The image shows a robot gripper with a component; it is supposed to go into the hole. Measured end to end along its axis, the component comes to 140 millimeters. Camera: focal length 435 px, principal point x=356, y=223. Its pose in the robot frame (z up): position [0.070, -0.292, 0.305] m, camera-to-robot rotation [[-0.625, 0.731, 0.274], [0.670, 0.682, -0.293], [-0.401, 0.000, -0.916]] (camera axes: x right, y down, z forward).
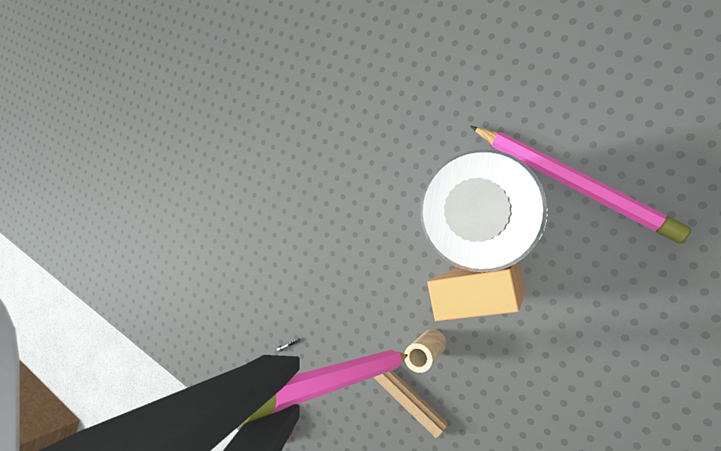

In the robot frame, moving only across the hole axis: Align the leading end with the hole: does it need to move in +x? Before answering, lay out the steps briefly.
Move right ≈ 2.7 mm, along [-0.68, 0.73, 0.00]
Move down in the image ≈ 5.5 mm, along [0.73, 0.68, 0.00]
x: 2.7 × -0.68 + 5.5 × 0.73 = 2.2 mm
=> yes
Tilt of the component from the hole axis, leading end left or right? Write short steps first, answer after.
Leading end at x=407, y=355
50 mm back along its center line: x=368, y=367
If it were straight, that would be at x=376, y=383
The difference has a component of 9.6 px left
At about 1.9 px/mm, that's 9.6 / 1.9 = 5.1 mm
Its tail end leans asin(5.1 / 50) = 6° that way, so its leading end points right
=> right
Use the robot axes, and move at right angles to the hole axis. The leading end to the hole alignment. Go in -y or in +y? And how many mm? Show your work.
Move right ≈ 2.7 mm, along [-0.68, 0.73, 0.00]
Move down in the image ≈ 5.5 mm, along [0.73, 0.68, 0.00]
y: 2.7 × 0.73 + 5.5 × 0.68 = 5.7 mm
=> 5.7 mm +y
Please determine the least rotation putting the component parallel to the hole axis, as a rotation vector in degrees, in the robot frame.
[-10, 2, 0]
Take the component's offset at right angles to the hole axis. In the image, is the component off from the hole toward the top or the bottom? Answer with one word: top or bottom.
top
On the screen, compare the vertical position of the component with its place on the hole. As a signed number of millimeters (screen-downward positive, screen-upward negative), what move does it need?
+5.5 mm
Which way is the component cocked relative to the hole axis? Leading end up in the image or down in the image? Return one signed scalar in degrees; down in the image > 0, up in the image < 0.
8
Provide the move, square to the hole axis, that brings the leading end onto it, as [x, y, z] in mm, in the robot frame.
[2.2, 5.7, 0.0]
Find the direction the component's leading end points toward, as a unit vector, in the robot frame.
[0.03, 0.17, -0.98]
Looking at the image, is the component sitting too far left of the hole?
Yes
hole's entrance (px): x=418, y=358
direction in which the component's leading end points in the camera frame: [0.49, 0.14, 0.86]
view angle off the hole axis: 23°
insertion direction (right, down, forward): [0.40, 0.00, 0.92]
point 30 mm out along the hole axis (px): x=403, y=373
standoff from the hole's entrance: 14.6 mm
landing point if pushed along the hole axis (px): x=413, y=348
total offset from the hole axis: 6.1 mm
